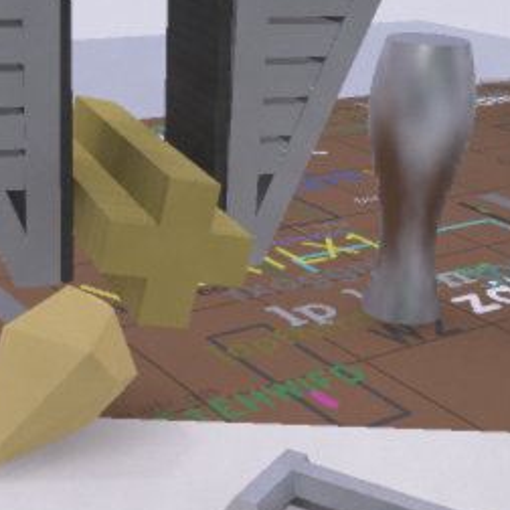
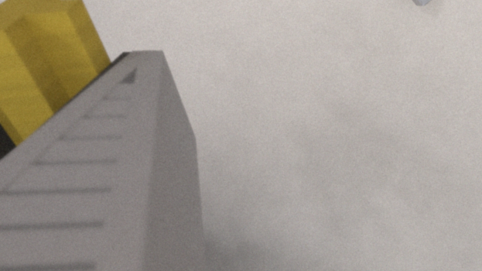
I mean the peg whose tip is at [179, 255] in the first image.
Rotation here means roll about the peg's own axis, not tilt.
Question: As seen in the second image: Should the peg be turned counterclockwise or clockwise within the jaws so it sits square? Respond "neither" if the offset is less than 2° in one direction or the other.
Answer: clockwise

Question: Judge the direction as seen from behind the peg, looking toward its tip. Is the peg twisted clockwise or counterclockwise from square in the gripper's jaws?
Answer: counterclockwise

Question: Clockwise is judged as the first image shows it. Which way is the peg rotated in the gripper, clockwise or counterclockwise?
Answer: clockwise
